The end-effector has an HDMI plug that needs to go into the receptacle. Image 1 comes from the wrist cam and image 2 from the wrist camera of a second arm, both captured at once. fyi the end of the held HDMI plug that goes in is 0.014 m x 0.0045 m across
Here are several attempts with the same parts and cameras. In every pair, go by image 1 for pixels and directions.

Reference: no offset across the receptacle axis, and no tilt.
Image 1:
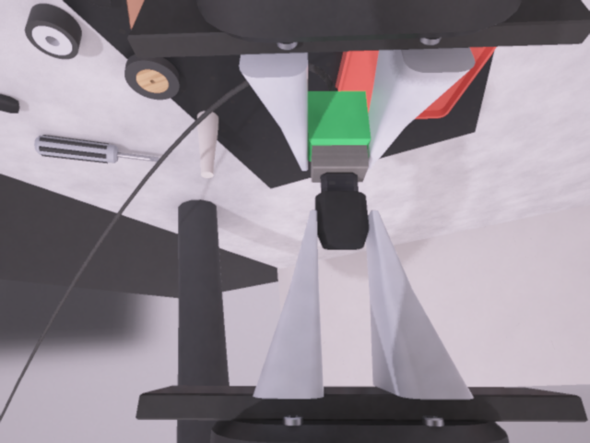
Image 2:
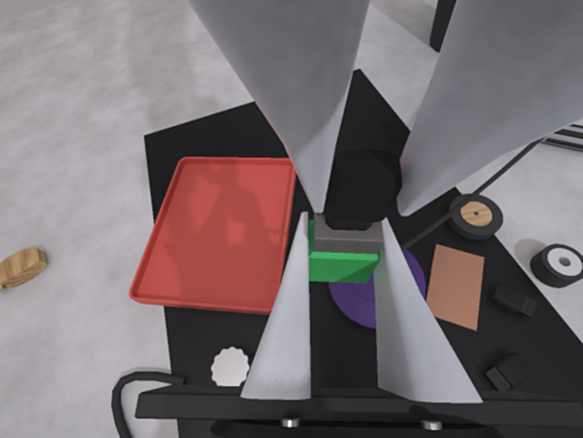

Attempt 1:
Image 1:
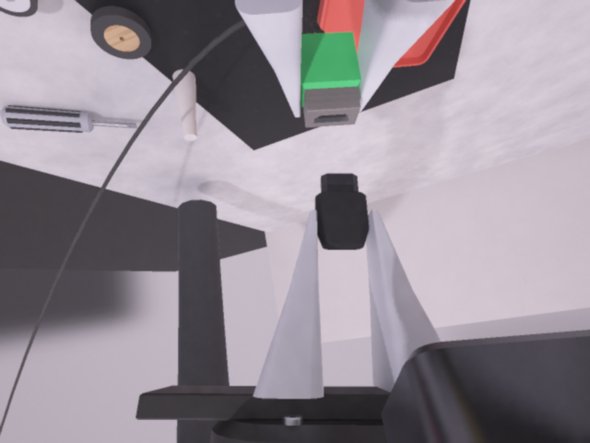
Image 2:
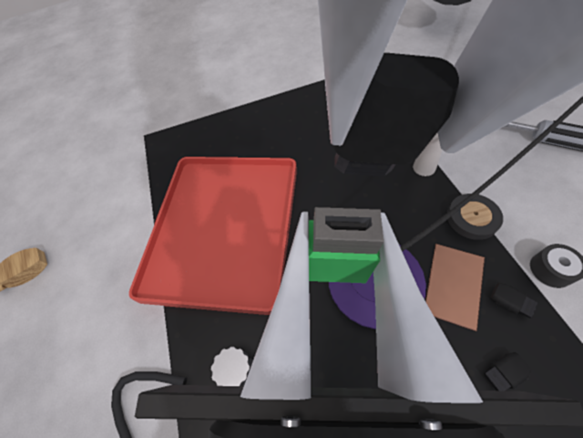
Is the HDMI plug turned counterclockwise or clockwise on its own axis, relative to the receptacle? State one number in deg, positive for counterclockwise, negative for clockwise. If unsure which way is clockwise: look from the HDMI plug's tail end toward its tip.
+1
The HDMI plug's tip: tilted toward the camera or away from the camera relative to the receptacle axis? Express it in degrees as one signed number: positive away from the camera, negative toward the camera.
+7
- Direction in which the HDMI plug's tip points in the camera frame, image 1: [0.00, -0.92, 0.39]
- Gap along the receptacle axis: 23.8 mm

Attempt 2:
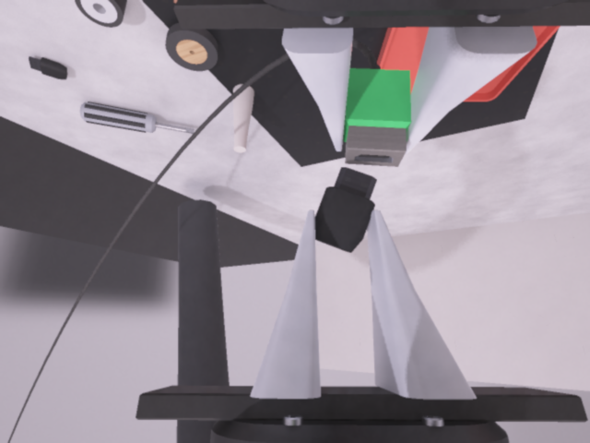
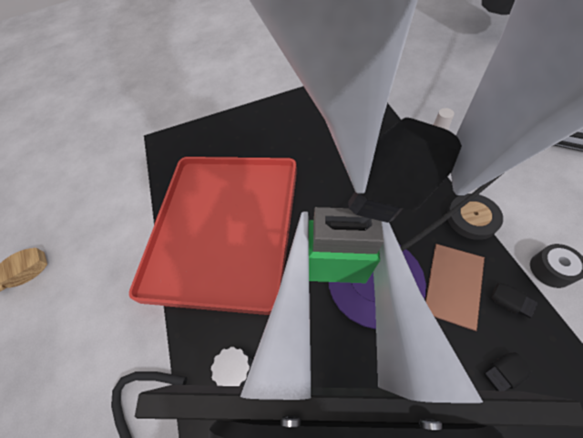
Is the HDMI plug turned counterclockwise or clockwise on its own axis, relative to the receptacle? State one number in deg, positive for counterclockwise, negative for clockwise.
-2
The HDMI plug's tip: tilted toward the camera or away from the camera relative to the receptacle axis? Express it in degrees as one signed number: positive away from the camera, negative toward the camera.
-8
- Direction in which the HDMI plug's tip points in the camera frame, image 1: [0.36, -0.93, 0.11]
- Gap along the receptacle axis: 6.7 mm

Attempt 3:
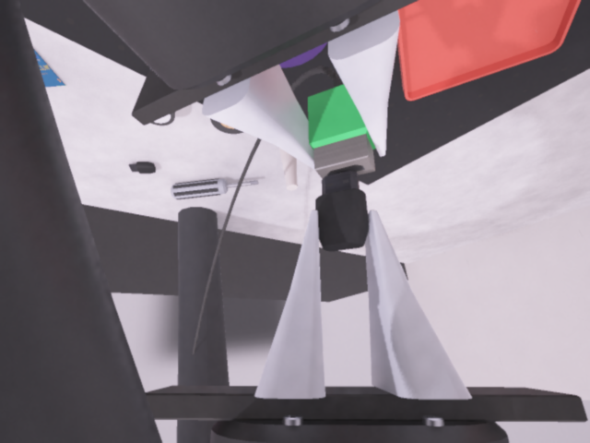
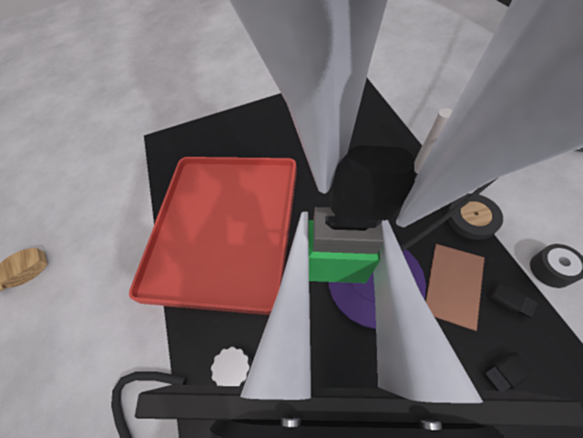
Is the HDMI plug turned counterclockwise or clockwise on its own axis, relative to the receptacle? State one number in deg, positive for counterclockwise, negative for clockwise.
-1
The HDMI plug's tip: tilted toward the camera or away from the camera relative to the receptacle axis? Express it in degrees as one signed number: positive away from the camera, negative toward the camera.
0
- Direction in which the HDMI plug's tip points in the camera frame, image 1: [0.00, -0.92, 0.39]
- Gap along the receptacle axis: 1.6 mm
